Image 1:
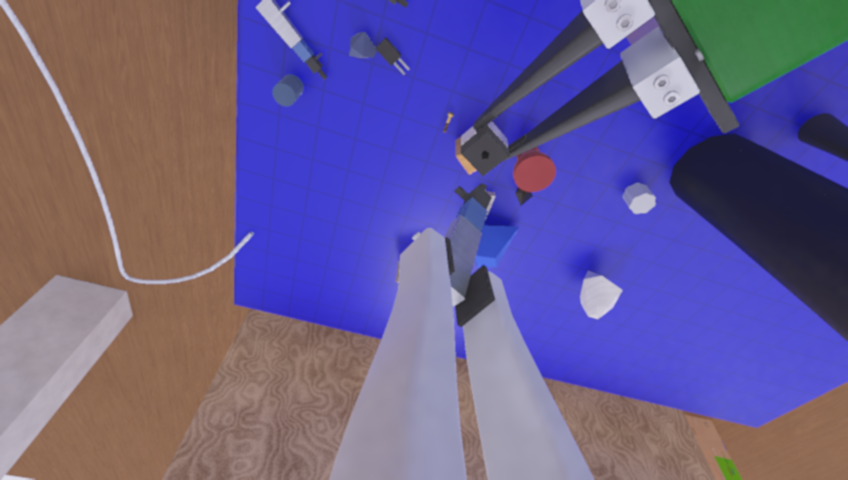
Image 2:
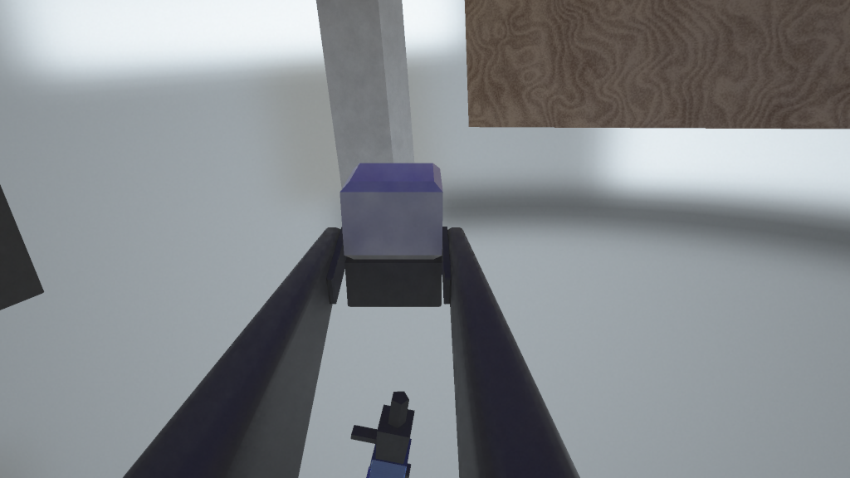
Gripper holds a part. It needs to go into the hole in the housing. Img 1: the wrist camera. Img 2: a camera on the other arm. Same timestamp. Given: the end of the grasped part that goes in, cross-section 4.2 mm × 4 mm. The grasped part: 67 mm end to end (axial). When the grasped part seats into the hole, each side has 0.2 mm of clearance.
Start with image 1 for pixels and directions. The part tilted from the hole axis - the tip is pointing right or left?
right

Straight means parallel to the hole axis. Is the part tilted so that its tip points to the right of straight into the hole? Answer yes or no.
yes

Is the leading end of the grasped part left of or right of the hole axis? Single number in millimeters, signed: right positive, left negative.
-1.8

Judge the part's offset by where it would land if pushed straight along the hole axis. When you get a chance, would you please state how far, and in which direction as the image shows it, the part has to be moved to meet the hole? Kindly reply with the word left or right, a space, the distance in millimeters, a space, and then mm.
right 1.8 mm

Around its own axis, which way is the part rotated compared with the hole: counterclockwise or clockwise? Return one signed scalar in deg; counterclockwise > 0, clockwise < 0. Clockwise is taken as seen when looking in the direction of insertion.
7

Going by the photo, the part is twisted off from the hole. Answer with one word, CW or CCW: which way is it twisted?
CCW

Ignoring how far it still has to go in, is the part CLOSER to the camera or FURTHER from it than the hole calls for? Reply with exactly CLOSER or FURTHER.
FURTHER
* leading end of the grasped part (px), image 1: (482, 186)
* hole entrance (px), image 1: (485, 155)
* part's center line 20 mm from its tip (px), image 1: (473, 211)
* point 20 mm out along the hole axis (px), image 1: (486, 173)
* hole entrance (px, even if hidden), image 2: (397, 286)
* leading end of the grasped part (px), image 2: (400, 397)
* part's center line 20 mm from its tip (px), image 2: (391, 450)
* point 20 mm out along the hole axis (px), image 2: (399, 367)
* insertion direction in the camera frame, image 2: [0.00, -0.93, -0.37]
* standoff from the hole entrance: 30.0 mm
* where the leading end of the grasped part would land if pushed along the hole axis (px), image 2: (397, 281)
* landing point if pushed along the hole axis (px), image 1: (481, 157)
